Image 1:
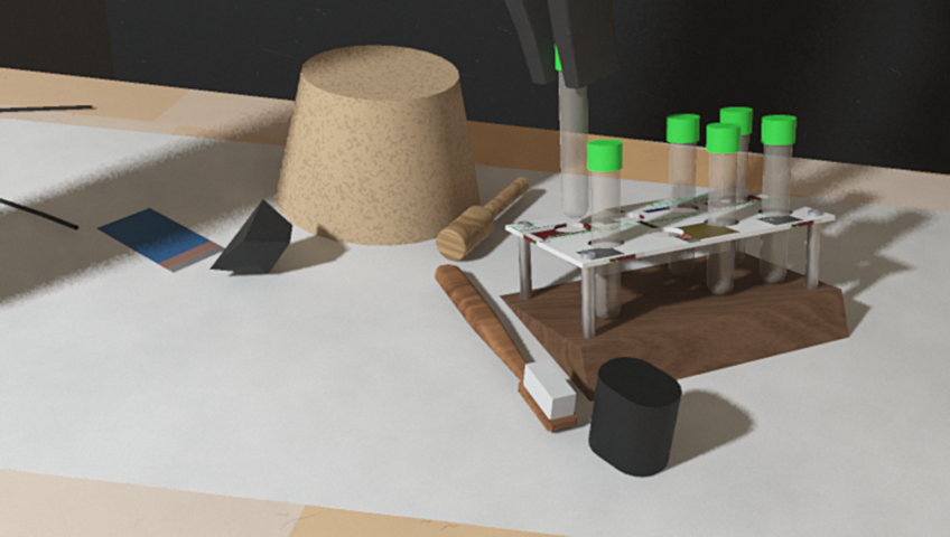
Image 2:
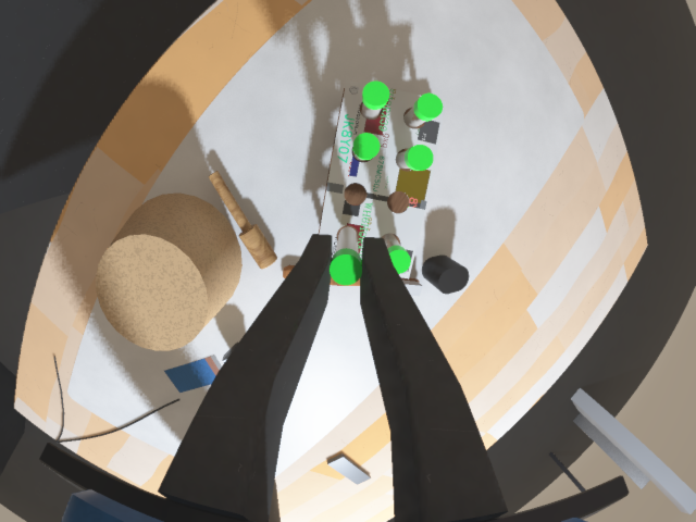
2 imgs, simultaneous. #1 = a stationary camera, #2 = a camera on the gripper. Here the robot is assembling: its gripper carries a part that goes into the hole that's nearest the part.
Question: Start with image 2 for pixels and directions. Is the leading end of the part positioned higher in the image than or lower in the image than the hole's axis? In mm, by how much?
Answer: Higher, 2.3 mm
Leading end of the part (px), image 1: (575, 218)
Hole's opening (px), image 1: (570, 227)
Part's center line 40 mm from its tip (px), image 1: (573, 117)
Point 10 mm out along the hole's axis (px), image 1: (570, 202)
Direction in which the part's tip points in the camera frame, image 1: [0.05, 0.95, 0.30]
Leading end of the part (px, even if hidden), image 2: (348, 234)
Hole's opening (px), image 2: (347, 236)
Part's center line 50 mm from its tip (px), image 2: (346, 257)
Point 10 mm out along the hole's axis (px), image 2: (347, 240)
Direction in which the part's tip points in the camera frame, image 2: [0.01, -0.29, 0.96]
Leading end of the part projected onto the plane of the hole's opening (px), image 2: (348, 232)
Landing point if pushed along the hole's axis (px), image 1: (575, 226)
